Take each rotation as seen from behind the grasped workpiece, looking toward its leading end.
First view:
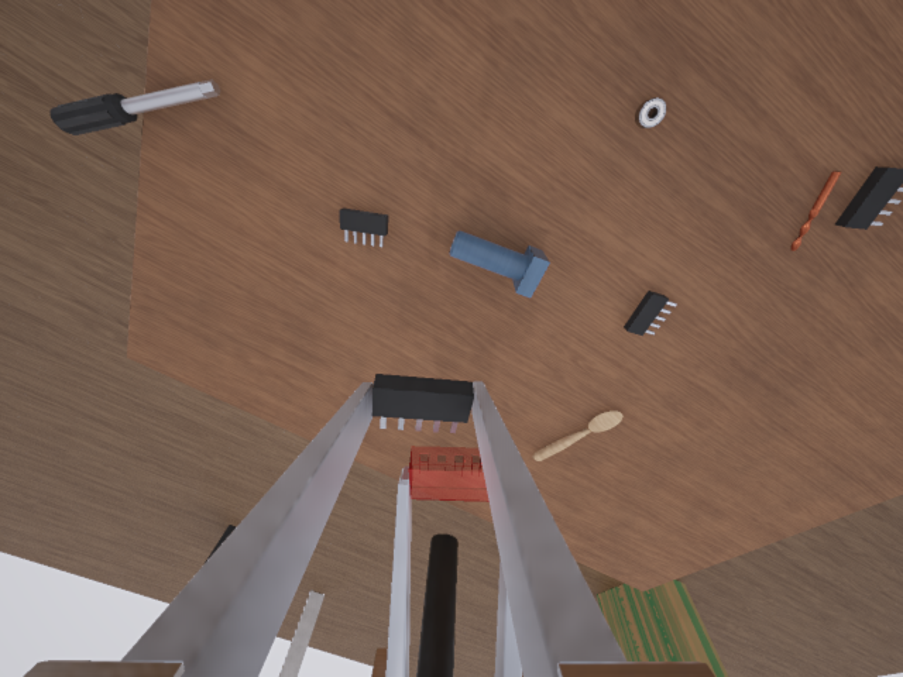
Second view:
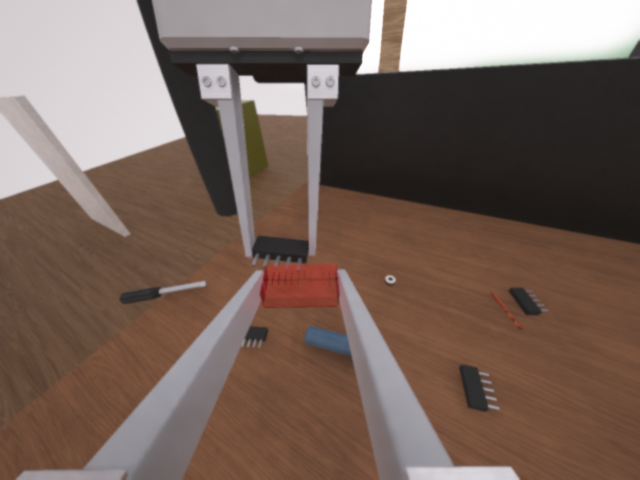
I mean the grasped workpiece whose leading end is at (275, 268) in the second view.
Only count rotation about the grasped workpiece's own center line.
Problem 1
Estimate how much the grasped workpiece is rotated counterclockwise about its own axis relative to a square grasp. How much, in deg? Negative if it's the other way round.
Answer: 2
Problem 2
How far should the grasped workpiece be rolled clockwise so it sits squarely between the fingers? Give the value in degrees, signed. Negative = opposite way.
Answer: 2
